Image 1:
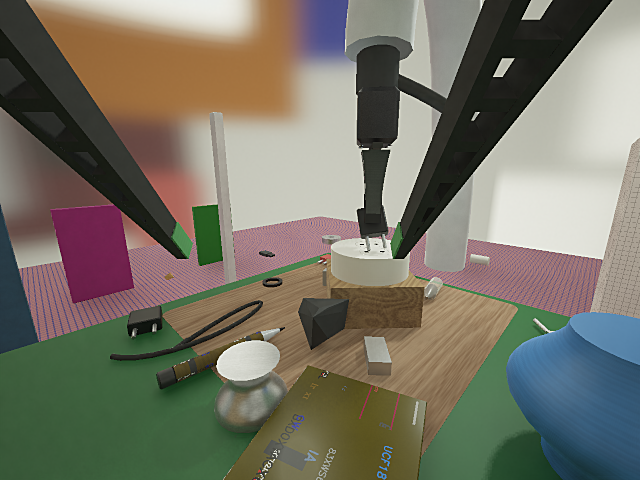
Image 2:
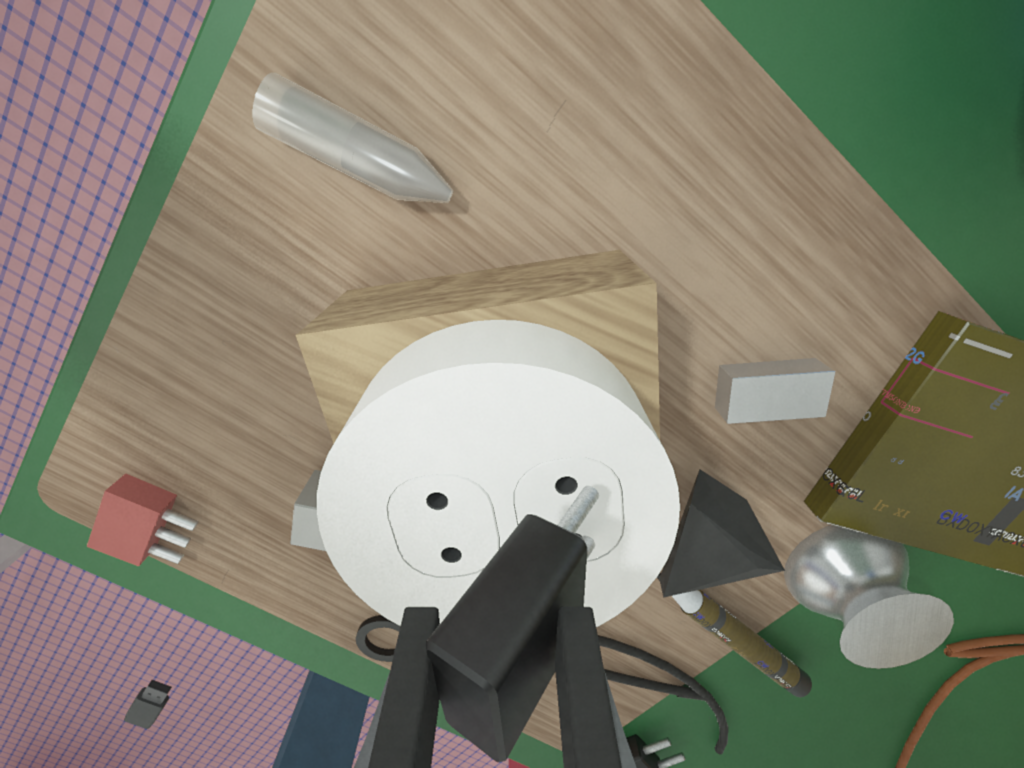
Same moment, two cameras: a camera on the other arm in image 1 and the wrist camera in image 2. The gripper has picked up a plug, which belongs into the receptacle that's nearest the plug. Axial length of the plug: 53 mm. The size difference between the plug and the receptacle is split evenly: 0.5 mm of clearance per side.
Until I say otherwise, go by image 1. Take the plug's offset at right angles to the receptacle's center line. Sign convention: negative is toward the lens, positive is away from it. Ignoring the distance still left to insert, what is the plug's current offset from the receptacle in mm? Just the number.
-4.5
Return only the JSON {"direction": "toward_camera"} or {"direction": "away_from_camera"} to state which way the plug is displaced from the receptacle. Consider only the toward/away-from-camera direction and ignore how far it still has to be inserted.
{"direction": "toward_camera"}
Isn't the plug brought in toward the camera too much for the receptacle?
Yes
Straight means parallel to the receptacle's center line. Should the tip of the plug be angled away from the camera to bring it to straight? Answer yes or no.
yes
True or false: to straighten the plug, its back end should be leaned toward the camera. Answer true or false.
true
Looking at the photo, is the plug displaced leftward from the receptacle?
No
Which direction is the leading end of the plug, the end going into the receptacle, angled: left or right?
right
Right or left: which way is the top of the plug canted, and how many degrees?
Left, 12 degrees
